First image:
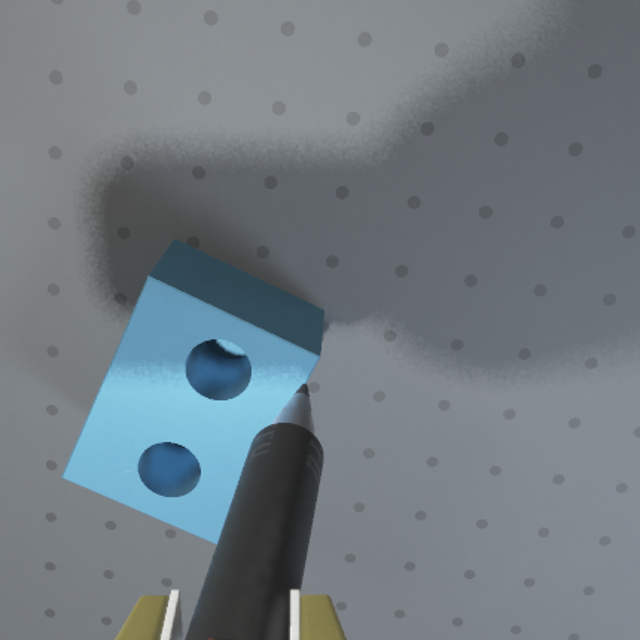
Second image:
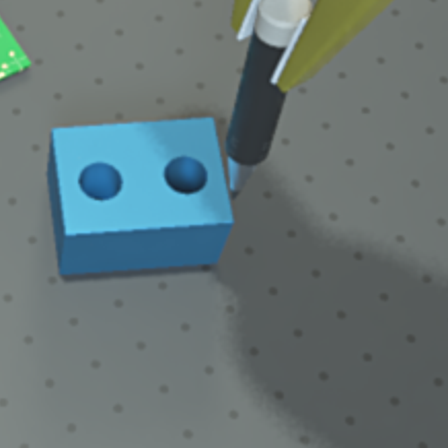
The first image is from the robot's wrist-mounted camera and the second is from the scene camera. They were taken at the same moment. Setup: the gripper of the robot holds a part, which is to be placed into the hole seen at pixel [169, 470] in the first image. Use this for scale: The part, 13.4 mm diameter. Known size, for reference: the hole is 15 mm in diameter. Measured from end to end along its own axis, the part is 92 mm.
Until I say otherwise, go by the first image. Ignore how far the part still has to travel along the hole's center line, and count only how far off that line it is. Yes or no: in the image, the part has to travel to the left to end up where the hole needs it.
Yes
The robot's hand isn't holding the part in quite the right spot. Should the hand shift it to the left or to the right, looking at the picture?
It should shift it to the left.
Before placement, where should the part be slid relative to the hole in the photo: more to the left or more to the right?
It should be slid more to the left.
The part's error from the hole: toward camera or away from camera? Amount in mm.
Toward camera, 36 mm.
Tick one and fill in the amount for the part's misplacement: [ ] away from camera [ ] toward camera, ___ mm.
Toward camera, 36 mm
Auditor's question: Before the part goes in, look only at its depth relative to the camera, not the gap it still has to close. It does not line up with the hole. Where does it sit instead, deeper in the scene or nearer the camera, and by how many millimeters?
Nearer the camera, 36 mm
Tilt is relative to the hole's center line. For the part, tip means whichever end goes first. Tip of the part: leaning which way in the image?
Right
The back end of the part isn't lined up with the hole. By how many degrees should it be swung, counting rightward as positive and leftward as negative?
+3°
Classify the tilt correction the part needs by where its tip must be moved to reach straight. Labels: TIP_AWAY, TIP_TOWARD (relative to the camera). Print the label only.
TIP_AWAY
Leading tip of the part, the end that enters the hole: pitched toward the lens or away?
Toward the lens
